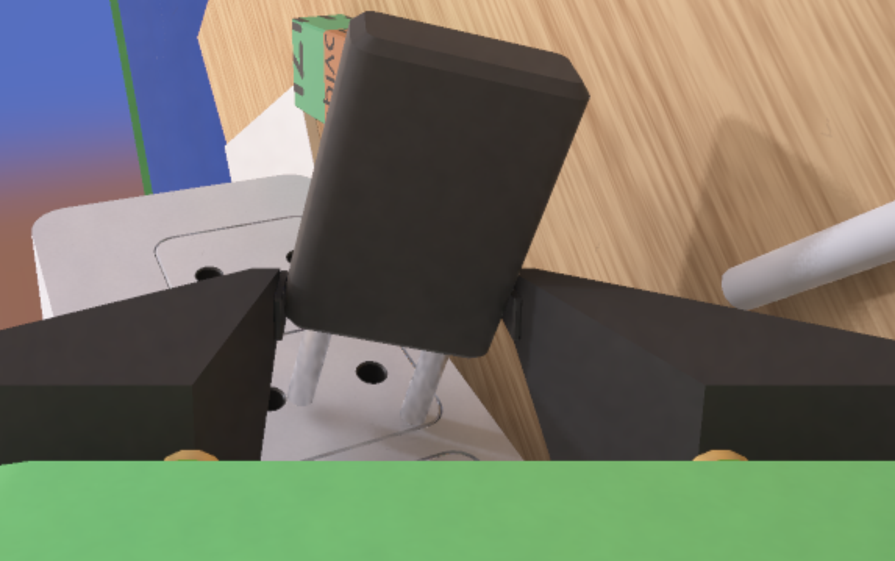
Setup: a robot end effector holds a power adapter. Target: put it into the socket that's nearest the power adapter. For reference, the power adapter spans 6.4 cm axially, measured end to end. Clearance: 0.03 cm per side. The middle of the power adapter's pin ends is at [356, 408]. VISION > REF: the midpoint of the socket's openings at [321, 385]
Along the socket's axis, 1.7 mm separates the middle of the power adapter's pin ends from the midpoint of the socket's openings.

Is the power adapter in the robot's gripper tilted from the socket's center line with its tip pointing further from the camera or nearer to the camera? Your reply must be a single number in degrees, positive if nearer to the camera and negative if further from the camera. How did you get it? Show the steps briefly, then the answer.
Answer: If it were straight, the power adapter would be seen about 43° from end-on
It's seen about 49° from end-on
Its rear end leans 49 - 43 = 6° further from the camera, so its tip points nearer to the camera
Answer: 6
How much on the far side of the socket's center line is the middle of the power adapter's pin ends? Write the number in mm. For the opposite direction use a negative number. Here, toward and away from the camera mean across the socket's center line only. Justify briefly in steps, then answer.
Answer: Tip at [356, 408], socket at [321, 385]
Gap along the axis ≈ 1.7 mm
Pushed straight in, it lands at [355, 415]
Its miss has a component of 25.9 px nearer to the camera
Scale that way ≈ 4.4 px/mm
Offset = 25.9 / 4.4 = 5.9 mm
Answer: -5.9
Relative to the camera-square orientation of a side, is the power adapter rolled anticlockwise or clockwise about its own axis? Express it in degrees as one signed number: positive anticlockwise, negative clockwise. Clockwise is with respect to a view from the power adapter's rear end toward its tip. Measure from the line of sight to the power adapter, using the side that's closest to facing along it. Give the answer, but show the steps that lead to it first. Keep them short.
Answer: Across its tip, its midline runs from [287, 397] to [423, 420]
Square to the camera, that would run from [289, 386] to [423, 431]
So it's rolled about 13° anticlockwise
Answer: 13
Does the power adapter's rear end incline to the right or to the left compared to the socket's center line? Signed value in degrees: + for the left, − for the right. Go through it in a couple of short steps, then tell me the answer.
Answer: Tip at [356, 408]
50 mm back along its center line: [441, 139]
If it were straight, that would be at [394, 146]
The difference has a component of 47.6 px to the right
At about 7.44 px/mm, that's 47.6 / 7.44 = 6.4 mm
Its rear end leans asin(6.4 / 50) = 7° that way, so its tip points to the left
Answer: -7
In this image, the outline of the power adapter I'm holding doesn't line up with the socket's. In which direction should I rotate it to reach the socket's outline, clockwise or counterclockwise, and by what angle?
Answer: Counterclockwise, 24°.
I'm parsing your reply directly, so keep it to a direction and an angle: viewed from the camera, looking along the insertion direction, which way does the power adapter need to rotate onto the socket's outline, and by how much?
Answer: counterclockwise 24°
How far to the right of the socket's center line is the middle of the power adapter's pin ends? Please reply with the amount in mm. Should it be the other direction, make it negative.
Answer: 6.2
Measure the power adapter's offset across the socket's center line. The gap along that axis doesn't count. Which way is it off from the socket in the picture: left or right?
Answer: Right
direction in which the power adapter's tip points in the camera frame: [-0.23, 0.84, 0.49]
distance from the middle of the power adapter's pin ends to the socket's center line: 8.6 mm
